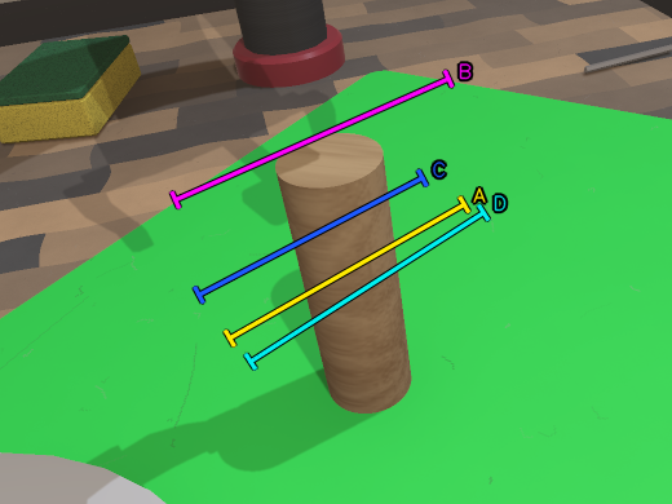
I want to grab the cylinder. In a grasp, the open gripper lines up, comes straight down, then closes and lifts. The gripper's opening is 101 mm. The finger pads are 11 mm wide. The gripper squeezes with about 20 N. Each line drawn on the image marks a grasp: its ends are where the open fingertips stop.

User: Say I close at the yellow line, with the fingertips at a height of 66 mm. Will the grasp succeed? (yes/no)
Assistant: yes
